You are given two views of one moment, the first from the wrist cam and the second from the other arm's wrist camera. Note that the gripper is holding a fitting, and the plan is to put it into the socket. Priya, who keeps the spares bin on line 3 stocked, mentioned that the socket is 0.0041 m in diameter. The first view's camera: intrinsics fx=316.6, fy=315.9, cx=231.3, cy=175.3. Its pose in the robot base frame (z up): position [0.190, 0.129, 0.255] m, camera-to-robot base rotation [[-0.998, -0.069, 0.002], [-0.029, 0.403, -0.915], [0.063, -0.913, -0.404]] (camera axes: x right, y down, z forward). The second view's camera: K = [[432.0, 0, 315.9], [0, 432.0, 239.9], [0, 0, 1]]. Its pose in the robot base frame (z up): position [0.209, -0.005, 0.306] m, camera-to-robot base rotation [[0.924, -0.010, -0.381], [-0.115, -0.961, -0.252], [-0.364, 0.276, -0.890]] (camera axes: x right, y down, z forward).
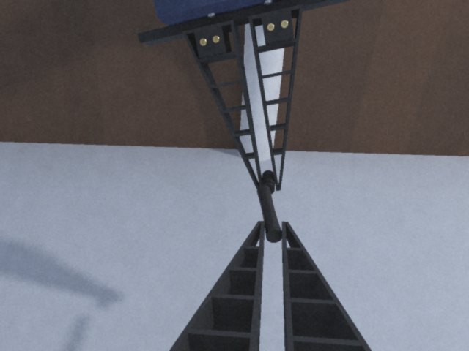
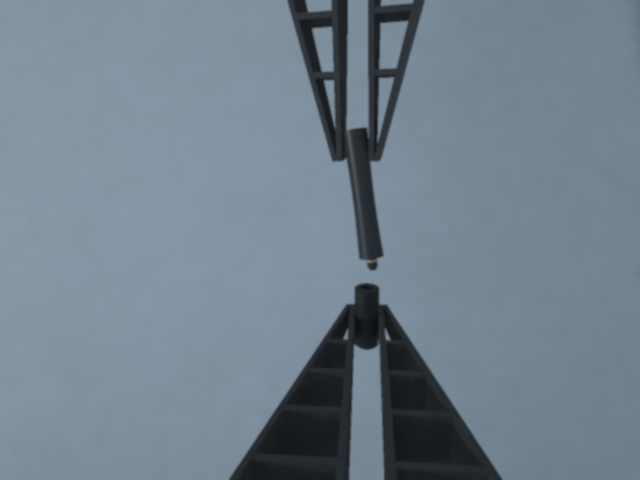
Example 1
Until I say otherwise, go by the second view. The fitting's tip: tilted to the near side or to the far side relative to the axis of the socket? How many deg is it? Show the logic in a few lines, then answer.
If it were straight, the fitting would be seen about 69° from end-on
It's seen about 77° from end-on
Its back end leans 77 - 69 = 8° to the far side, so its tip points to the near side
=> 8° to the near side
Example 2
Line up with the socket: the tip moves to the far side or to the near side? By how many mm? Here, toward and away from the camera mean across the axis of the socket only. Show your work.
The second view: tip at (373, 269), socket at (366, 287)
The first view: tip at (262, 187), socket at (267, 189)
Let g be the gap along the axis, d the offset away from the second view's camera, and s the offset to the right in the second view
s ≈ 2.1 mm
In the second view it looks 6.3 mm out along the axis: 0.92 g + 0.39 d = 6.3
In the first view it looks -1.1 mm out along the axis: 0.43 g + 0.88 d + 0.17 s = -1.1
Solving: g = 9.5 mm, d = -6.3 mm
=> 6.3 mm to the far side
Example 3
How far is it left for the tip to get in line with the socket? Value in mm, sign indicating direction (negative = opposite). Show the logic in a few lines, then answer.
Tip at (373, 269), socket at (366, 287)
Gap along the axis ≈ 9.5 mm
Pushed straight in, it lands at (372, 294)
Its miss has a component of 5.9 px right
Scale that way ≈ 2.76 px/mm
Offset = 5.9 / 2.76 = 2.1 mm
=> +2.1
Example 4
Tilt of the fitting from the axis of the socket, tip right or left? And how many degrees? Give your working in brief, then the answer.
Tip at (373, 269)
30 mm back along its center line: (361, 184)
If it were straight, that would be at (374, 184)
The difference has a component of 12.5 px left
At about 2.99 px/mm, that's 12.5 / 2.99 = 4.2 mm
Its back end leans asin(4.2 / 30) = 8° that way, so its tip points right
=> 8° right
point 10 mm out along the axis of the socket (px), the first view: (267, 196)
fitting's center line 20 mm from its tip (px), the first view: (266, 204)
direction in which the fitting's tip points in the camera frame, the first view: [-0.04, -0.49, 0.87]
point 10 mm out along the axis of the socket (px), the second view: (367, 262)
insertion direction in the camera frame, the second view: [0.03, 0.96, 0.29]
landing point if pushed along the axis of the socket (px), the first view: (263, 181)
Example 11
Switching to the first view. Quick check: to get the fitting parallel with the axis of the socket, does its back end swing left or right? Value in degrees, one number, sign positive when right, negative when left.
-9
